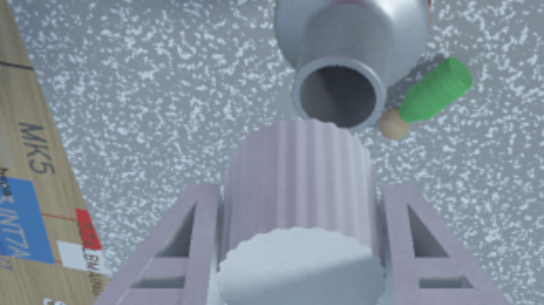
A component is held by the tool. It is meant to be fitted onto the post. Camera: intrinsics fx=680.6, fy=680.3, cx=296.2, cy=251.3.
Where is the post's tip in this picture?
(337, 98)

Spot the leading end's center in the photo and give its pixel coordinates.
(300, 177)

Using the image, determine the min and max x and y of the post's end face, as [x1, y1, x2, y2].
[290, 57, 384, 135]

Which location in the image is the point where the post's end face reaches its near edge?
(345, 58)

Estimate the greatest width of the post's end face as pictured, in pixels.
94

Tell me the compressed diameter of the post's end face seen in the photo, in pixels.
77

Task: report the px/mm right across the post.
5.3

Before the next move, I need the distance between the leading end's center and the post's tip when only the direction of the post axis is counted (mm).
25

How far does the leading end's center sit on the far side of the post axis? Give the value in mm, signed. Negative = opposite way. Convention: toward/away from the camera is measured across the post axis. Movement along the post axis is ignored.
-2

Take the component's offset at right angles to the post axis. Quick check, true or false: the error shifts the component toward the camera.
True

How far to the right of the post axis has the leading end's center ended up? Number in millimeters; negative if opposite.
-4

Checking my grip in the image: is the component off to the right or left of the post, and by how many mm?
Left, 4 mm

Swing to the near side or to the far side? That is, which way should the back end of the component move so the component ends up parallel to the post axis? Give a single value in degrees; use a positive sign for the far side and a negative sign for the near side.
1

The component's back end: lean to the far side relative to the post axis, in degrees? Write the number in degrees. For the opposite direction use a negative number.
-1

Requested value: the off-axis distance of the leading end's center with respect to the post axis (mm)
4

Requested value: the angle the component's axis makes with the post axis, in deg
9
